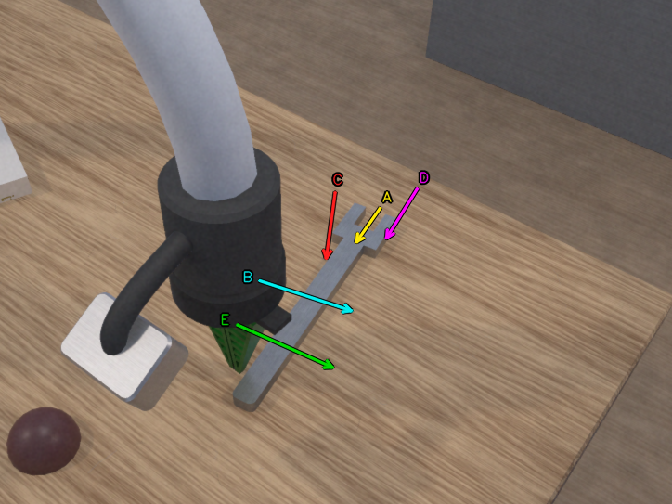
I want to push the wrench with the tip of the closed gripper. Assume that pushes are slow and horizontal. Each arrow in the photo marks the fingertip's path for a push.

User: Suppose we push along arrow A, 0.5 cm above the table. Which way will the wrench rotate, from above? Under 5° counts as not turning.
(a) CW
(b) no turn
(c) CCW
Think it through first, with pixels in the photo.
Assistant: The push goes from [380, 208] to [356, 241].
In the photo, it goes mostly down.
The center of mass is at [321, 291].
The push's line passes through the center of mass.
Pushing down, through the center of mass, slides it with almost no turn.
Answer: b
